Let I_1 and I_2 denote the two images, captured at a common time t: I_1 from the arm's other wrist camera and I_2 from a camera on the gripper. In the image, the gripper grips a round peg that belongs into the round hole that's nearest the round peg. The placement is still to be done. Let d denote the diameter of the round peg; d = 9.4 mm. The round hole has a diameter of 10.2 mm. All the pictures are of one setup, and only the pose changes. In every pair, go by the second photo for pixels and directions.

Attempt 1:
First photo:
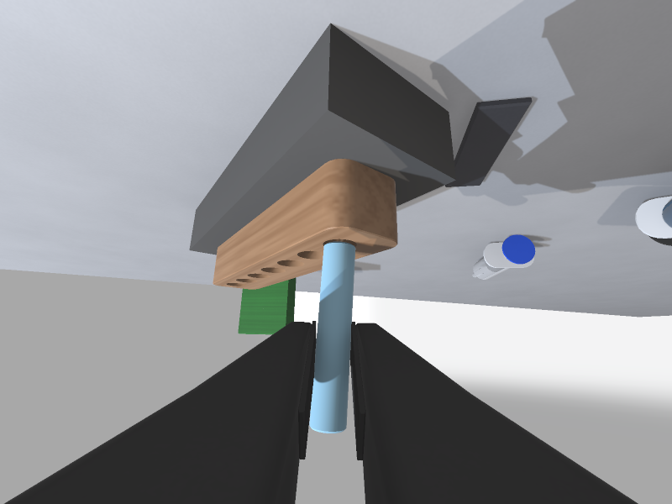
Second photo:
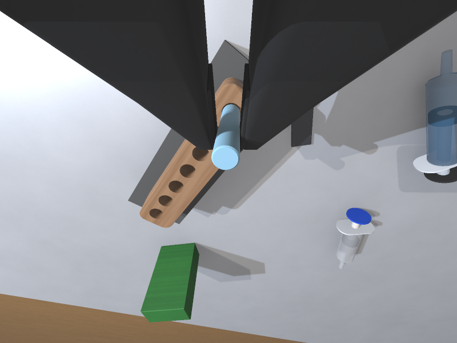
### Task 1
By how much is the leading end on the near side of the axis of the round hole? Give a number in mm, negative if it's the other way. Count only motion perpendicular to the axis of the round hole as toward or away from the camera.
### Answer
-0.2

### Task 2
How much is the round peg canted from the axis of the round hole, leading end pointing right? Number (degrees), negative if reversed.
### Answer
+3
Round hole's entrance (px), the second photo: (231, 112)
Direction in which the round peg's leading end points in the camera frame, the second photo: [0.05, -0.55, 0.83]

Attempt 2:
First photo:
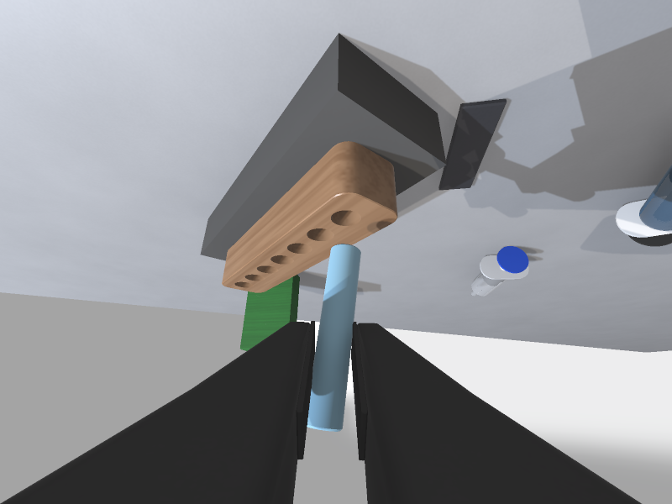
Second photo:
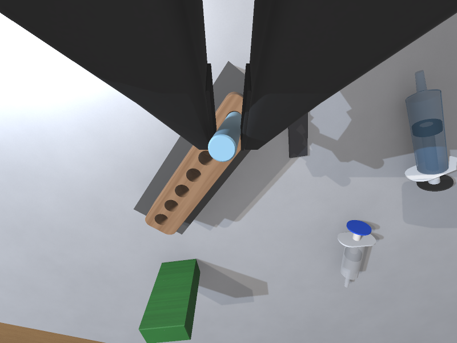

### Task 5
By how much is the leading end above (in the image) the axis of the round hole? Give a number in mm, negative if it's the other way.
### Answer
+1.9

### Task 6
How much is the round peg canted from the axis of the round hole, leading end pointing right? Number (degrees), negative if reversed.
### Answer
+7
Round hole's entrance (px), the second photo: (234, 119)
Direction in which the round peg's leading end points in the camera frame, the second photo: [0.11, -0.41, 0.90]

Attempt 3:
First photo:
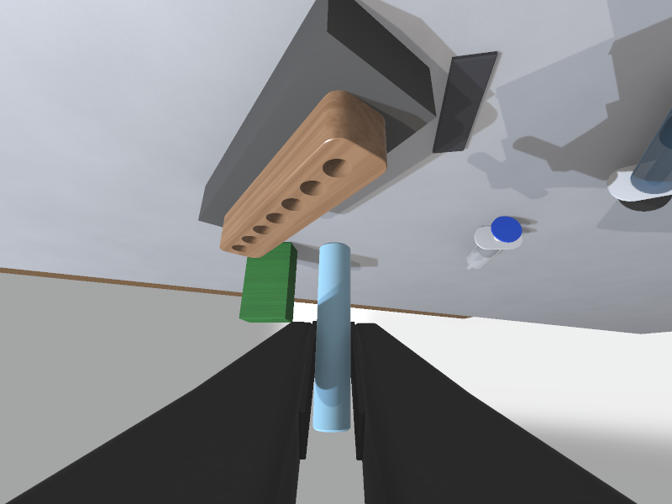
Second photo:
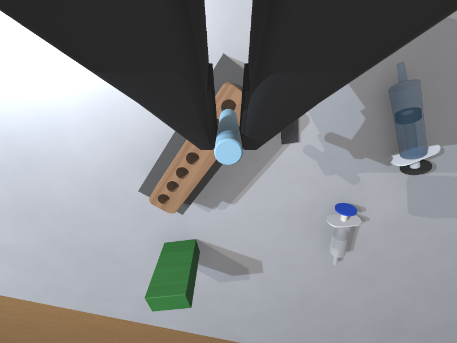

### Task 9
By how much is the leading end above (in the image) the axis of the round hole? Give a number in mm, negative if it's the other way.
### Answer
-0.1

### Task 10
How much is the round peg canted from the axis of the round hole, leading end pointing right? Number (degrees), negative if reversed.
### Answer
0
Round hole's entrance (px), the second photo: (228, 107)
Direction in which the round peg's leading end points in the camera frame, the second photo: [0.00, -0.47, 0.88]

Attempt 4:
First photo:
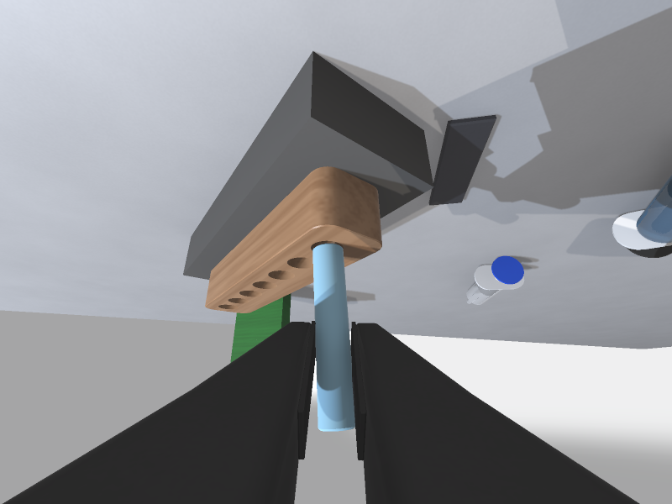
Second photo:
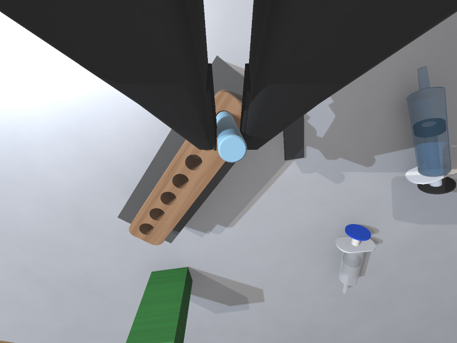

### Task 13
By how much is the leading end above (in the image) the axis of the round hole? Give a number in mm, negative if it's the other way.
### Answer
+0.1

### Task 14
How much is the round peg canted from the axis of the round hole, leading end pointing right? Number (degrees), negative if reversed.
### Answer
-3
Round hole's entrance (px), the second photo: (223, 120)
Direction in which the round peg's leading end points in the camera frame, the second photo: [-0.08, -0.42, 0.90]
